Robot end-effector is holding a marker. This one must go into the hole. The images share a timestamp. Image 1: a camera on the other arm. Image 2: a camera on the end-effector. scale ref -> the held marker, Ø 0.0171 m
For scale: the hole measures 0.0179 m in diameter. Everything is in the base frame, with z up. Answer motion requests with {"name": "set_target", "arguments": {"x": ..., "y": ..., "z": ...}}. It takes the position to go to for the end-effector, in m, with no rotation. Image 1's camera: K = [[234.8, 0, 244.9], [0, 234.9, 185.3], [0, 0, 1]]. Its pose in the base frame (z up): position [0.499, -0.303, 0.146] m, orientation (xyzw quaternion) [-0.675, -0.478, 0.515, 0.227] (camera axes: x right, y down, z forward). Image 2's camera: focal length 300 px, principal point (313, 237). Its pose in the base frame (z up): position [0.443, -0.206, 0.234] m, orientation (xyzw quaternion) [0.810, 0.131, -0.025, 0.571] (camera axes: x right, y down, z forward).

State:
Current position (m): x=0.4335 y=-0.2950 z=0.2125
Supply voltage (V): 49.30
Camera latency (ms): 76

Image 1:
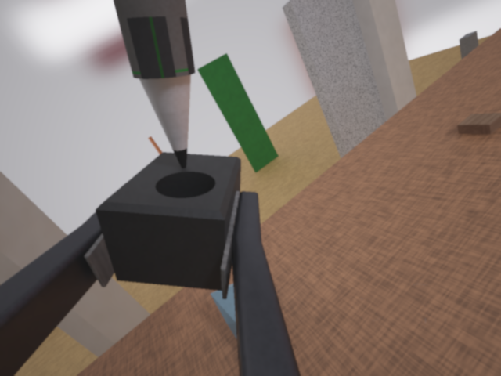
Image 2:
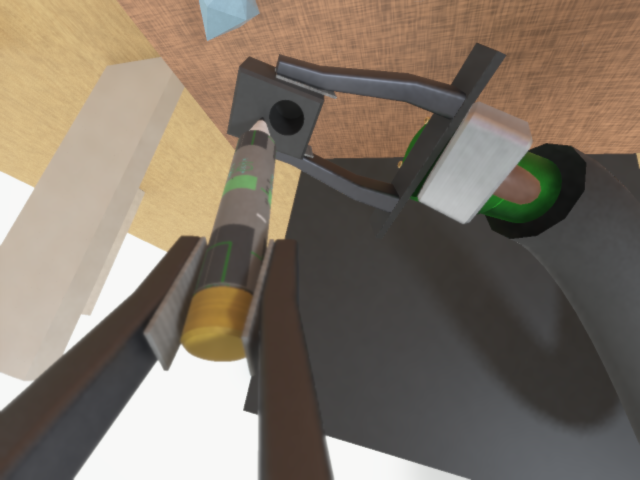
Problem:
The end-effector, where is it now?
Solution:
x=0.4335 y=-0.2950 z=0.2125
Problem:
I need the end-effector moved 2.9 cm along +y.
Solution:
{"name": "set_target", "arguments": {"x": 0.4335, "y": -0.2660, "z": 0.2125}}
